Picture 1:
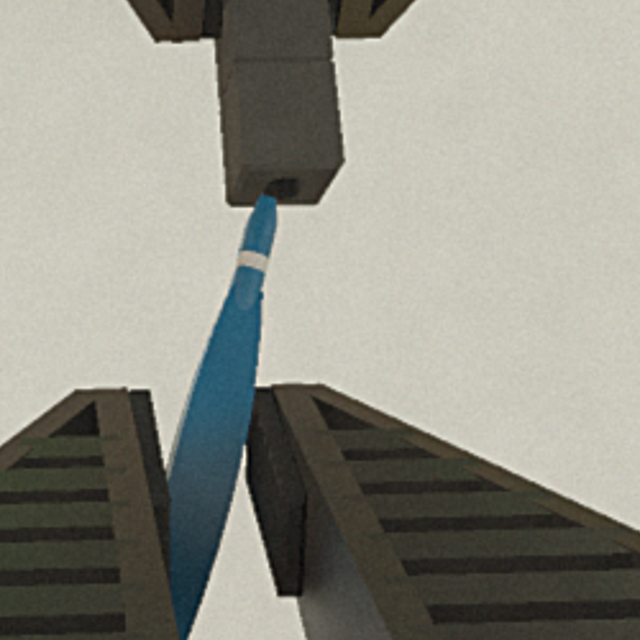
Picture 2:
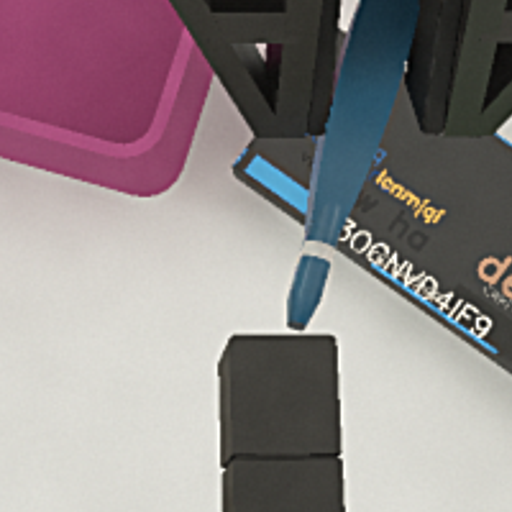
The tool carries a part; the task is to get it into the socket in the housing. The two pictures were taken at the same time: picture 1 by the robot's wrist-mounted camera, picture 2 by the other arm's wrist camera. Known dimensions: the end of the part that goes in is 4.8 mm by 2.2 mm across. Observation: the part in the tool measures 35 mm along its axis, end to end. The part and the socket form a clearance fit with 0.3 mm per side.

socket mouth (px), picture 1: (283, 188)
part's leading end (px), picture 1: (266, 202)
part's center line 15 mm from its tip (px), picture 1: (219, 394)
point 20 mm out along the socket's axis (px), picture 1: (308, 456)
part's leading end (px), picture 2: (296, 326)
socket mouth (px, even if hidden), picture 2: (274, 345)
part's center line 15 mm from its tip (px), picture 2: (349, 137)
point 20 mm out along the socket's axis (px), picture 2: (264, 86)
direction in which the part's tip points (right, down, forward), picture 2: [-0.29, 0.93, -0.23]
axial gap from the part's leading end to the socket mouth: 1.3 mm
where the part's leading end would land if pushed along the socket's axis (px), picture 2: (297, 343)
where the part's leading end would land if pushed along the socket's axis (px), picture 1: (265, 185)
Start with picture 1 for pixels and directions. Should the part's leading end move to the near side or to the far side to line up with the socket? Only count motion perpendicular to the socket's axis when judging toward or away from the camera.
far side
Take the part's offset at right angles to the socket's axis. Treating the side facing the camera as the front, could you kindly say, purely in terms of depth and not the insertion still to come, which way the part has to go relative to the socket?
Toward the back
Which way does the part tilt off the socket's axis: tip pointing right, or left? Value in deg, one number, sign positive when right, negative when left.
17
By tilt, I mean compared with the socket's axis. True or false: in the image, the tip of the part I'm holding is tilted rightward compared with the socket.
True
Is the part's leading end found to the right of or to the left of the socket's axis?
left
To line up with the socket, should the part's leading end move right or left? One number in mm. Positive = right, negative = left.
1.4
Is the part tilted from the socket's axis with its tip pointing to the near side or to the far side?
far side
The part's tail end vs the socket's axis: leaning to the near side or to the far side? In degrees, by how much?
3° to the near side
